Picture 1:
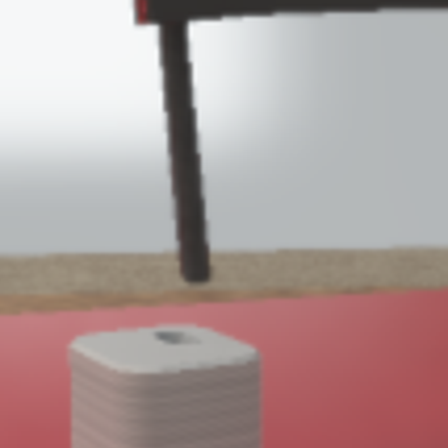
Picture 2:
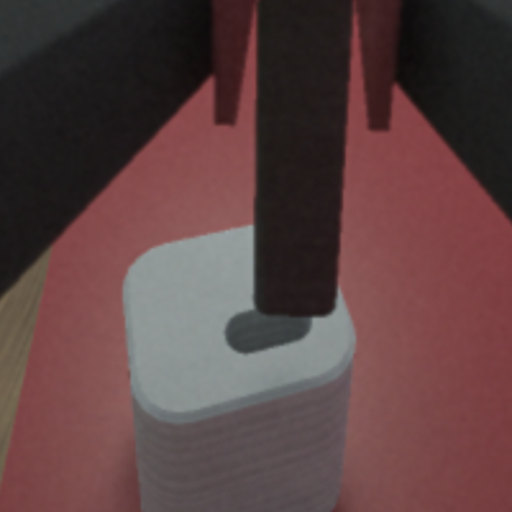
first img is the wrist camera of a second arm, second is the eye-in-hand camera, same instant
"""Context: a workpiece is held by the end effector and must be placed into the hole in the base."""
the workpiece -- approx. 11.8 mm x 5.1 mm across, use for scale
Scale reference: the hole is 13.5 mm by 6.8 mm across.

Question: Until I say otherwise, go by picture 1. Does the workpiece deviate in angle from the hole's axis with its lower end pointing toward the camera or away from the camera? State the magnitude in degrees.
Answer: away, 1°
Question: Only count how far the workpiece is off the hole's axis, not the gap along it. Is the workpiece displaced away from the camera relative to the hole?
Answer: Yes
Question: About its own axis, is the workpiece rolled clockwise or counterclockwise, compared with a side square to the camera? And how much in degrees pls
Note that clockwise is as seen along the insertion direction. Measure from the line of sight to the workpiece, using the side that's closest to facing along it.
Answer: Can't tell exactly from this view: probably between 20° clockwise and 12° counterclockwise. I'd look again from closer, or from another side.
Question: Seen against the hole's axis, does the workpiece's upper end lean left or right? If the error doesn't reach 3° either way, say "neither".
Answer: left
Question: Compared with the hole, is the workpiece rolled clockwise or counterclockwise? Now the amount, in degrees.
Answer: clockwise, 18°
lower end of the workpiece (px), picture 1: (196, 279)
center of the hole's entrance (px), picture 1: (177, 338)
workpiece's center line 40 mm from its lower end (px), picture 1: (176, 73)
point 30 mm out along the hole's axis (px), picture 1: (176, 183)
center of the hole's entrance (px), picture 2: (268, 326)
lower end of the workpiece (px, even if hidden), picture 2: (294, 304)
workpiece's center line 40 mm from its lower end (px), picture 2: (303, 58)
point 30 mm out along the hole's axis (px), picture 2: (273, 177)
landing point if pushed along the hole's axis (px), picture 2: (292, 354)
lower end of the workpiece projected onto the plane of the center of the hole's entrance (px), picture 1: (196, 333)
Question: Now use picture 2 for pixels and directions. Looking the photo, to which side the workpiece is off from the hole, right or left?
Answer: Right
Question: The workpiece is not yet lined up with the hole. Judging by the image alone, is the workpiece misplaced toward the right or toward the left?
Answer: Toward the right
